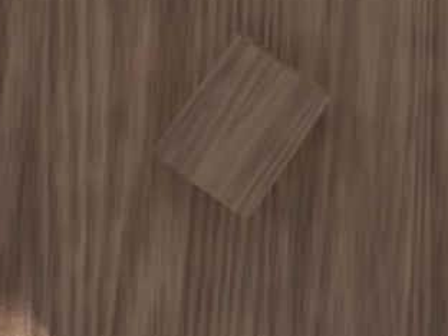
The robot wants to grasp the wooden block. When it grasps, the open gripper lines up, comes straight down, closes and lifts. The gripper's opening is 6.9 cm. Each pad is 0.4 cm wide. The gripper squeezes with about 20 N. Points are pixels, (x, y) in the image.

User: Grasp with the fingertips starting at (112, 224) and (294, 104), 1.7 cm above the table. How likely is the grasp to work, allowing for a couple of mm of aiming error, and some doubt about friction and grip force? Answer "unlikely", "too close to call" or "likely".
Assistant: unlikely
